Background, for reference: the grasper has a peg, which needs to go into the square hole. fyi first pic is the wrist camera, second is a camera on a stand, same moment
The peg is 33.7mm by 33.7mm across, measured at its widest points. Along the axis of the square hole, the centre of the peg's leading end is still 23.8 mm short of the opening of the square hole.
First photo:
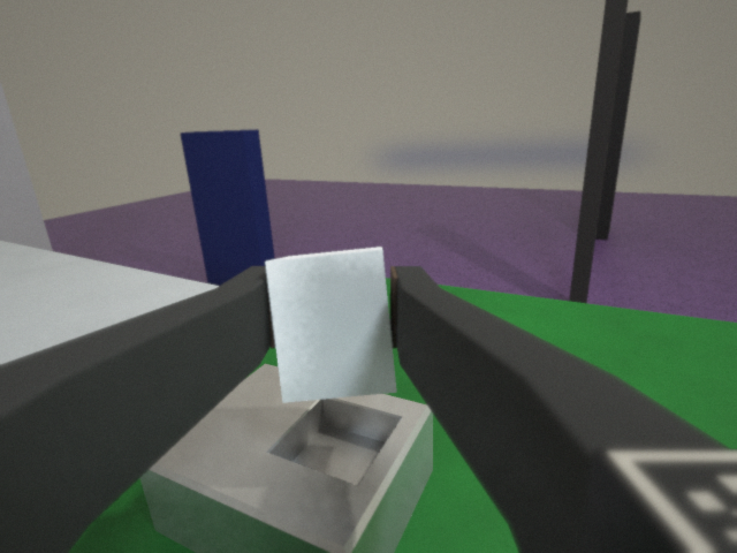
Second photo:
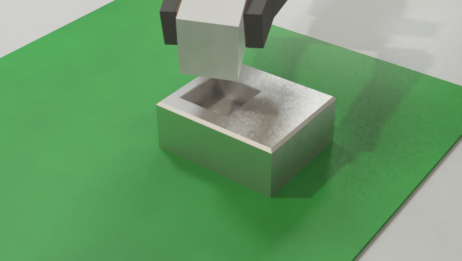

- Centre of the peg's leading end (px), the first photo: (344,379)
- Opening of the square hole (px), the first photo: (337,433)
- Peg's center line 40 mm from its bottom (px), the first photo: (330,258)
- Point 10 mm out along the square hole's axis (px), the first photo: (335,410)
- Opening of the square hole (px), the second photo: (220,94)
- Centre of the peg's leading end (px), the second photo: (214,56)
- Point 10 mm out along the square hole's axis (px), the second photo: (220,79)
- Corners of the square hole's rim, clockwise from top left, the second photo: (180,97), (215,73), (260,90), (226,116)
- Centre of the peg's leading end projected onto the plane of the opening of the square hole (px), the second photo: (214,91)
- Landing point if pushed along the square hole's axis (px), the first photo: (348,437)
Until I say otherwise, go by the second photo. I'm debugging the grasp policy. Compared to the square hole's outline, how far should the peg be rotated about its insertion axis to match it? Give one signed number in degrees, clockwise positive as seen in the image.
26°
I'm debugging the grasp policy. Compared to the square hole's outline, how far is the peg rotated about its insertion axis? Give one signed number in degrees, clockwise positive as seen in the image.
-26°
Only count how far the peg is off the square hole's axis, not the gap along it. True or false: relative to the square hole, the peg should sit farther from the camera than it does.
False
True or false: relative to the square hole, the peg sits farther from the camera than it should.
True
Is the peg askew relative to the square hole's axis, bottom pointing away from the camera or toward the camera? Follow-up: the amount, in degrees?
Away, 16°
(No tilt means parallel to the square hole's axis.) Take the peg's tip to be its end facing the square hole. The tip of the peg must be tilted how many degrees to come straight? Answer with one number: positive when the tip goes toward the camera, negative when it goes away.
+16°
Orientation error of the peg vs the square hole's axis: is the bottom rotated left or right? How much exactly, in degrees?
0°
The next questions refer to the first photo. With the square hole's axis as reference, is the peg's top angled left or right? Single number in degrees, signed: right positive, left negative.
-2
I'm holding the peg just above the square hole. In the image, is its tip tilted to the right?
Yes
